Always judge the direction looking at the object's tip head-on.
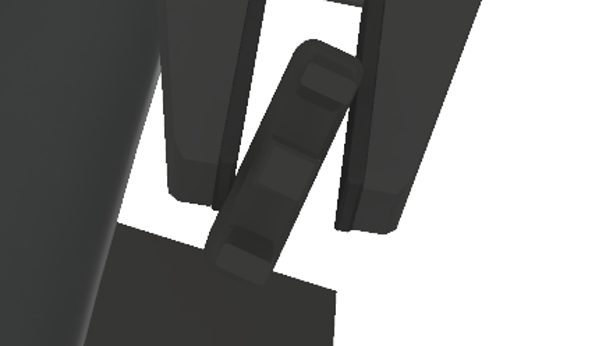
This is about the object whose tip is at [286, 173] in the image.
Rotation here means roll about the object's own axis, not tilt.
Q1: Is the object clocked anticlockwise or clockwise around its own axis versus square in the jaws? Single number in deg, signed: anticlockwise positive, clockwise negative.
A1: -15.3
